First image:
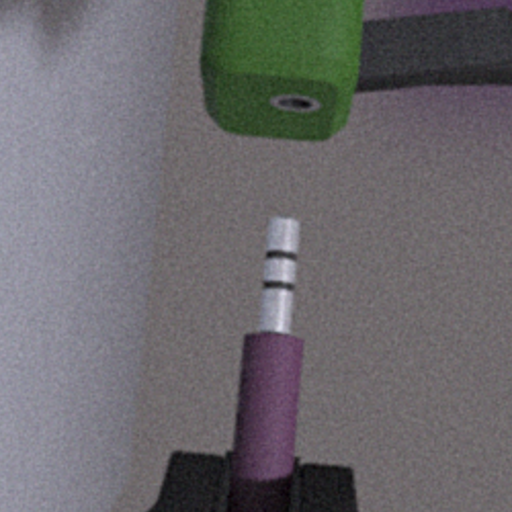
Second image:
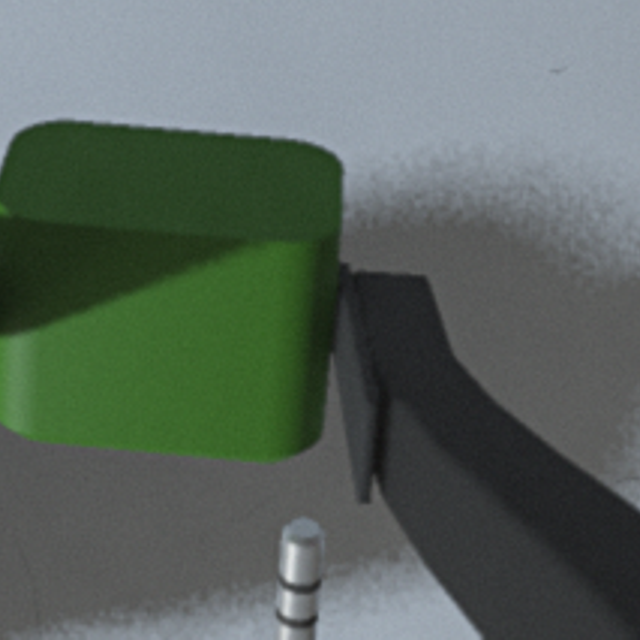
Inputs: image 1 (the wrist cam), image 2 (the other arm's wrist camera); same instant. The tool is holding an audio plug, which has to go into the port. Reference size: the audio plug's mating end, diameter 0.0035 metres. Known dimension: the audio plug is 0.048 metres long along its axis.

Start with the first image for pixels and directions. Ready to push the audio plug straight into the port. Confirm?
Not yet. Move the audio plug 15.3 mm nearer to the camera. Then slide it straight in.
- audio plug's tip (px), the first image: [284, 217]
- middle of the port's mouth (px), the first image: [295, 103]
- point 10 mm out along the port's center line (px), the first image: [287, 194]
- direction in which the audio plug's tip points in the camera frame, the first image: [0.09, -0.97, 0.23]
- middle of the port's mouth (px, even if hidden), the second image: [120, 416]
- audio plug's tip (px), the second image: [304, 527]
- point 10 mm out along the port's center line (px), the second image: [115, 519]
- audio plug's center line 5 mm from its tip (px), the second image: [300, 578]
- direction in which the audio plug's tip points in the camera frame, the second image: [0.05, -0.93, -0.36]
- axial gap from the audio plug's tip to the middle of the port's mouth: 9.0 mm
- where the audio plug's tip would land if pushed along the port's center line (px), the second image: [312, 434]
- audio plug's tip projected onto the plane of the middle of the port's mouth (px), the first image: [291, 142]
